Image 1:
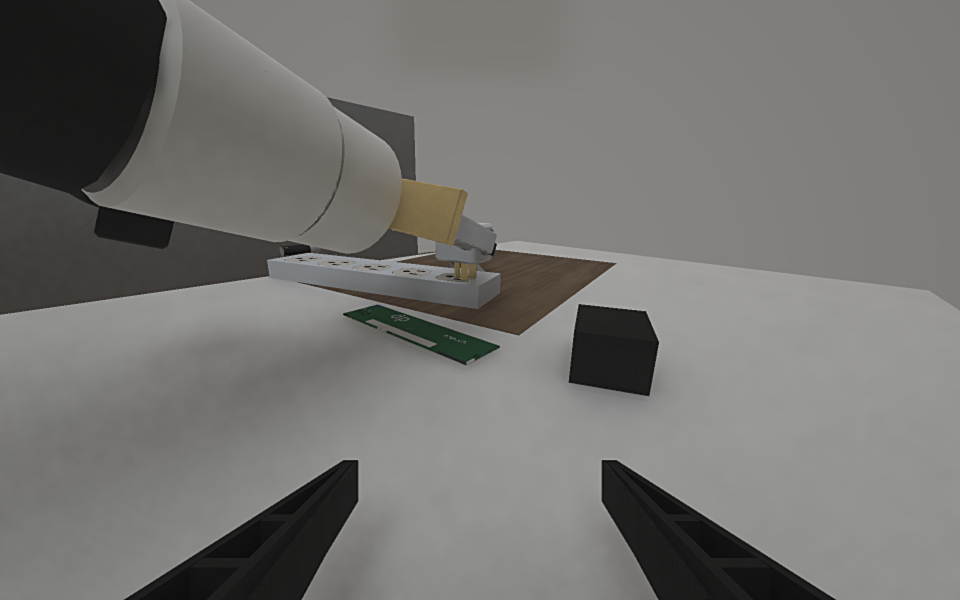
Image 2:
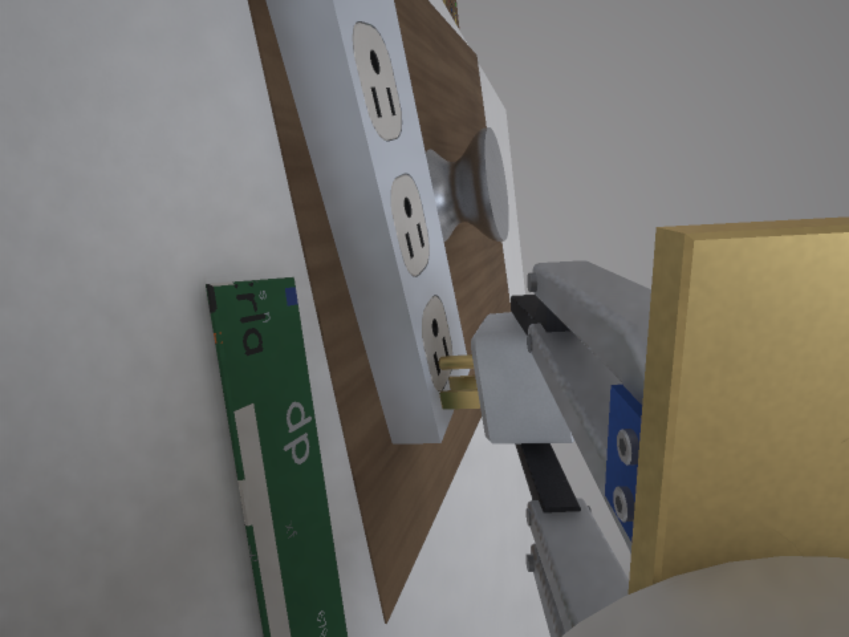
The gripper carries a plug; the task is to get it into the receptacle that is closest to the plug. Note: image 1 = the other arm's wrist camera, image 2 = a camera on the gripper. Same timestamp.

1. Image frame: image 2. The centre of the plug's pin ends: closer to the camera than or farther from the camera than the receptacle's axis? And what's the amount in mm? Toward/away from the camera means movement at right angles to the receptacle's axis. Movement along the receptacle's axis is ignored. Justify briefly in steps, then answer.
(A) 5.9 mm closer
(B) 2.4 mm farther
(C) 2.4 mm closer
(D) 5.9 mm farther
Image 2: leading end at (443, 379), receptacle at (438, 342)
Image 1: leading end at (463, 278), receptacle at (456, 277)
Let g be the gap along the axis, d the offset away from image 2's camera, and s the offset downward in image 2
s ≈ 12.9 mm
In image 2 it looks 0.6 mm out along the axis: 0.95 g + 0.31 d - 0.01 s = 0.6
In image 1 it looks 5.8 mm across the axis (right is positive): 0.8 d + 0.6 s = 5.8
Solving: g = 1.6 mm, d = -2.4 mm
=> C

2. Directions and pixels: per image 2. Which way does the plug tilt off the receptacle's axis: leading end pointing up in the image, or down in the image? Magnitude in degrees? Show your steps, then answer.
Leading end at (443, 379)
30 mm back along its center line: (529, 374)
If it were straight, that would be at (529, 374)
The difference has a component of 0.2 px up in the image
At about 3.04 px/mm, that's 0.2 / 3.04 = 0.1 mm
Its back end leans asin(0.1 / 30) = 0° that way
=> 0 degrees

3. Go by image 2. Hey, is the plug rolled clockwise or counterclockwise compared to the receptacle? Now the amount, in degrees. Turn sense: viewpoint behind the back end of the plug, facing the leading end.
7 degrees clockwise
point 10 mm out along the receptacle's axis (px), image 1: (456, 265)
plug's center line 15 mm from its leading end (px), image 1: (463, 260)
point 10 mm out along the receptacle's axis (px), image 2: (465, 340)
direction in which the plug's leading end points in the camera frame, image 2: [-0.94, 0.09, 0.32]
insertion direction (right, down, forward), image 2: [-0.94, 0.09, 0.33]
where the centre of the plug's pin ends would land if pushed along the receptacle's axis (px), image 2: (438, 379)
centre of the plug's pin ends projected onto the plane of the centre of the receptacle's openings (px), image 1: (463, 280)
